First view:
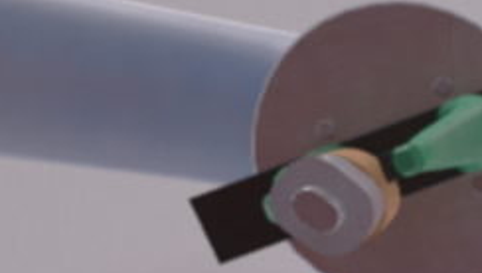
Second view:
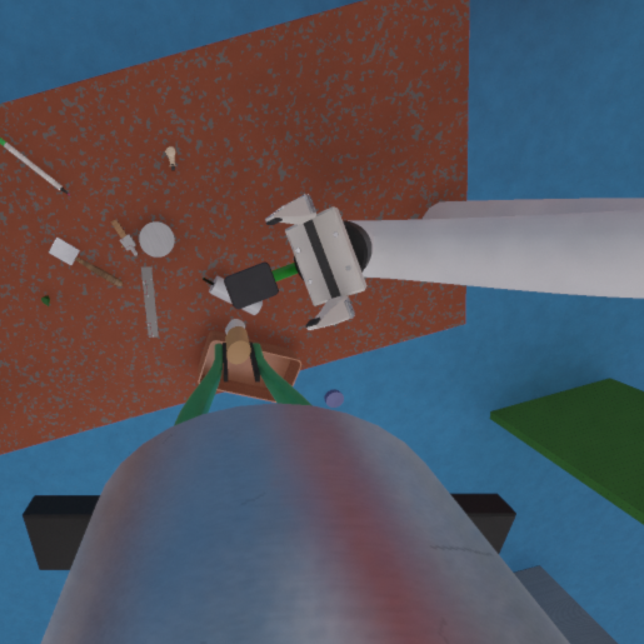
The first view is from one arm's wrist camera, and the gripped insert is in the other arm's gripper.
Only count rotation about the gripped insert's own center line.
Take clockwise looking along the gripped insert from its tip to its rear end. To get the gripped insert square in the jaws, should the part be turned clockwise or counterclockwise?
clockwise
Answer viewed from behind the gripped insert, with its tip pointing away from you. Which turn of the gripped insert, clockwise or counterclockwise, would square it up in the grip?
counterclockwise
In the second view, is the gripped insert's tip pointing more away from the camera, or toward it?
away
